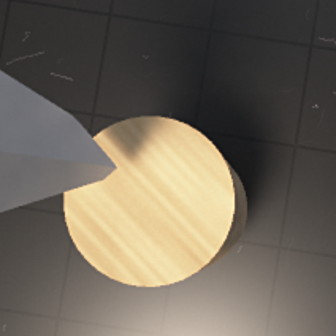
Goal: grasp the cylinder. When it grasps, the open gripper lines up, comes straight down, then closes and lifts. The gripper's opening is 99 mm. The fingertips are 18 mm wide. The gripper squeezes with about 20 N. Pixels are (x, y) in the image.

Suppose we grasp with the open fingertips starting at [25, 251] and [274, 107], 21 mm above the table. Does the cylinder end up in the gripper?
Yes
